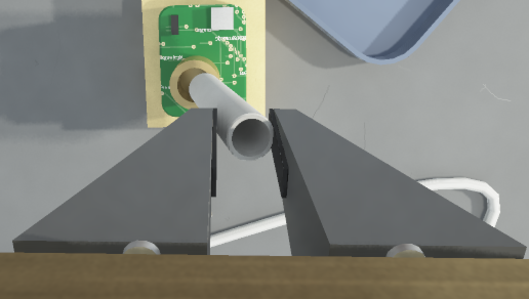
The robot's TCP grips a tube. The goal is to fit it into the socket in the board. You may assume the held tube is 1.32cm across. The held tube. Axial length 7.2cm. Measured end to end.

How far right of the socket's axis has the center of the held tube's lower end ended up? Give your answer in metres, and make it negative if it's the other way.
+0.0043
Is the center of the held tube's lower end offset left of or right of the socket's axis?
Right
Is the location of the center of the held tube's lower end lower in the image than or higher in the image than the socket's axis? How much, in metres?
Lower, 0.0009 m
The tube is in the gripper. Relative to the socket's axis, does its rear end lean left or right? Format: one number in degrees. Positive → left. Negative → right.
-11.3
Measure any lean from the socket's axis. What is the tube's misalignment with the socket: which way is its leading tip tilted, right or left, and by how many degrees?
Left, 11.3 degrees
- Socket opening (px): (194, 85)
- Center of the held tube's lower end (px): (204, 88)
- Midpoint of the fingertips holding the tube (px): (242, 120)
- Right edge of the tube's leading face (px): (220, 88)
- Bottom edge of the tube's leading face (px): (205, 104)
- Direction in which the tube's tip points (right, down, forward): [-0.19, -0.18, 0.97]
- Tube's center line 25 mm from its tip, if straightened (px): (203, 101)
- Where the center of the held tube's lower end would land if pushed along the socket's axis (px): (205, 87)
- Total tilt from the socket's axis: 11.3°
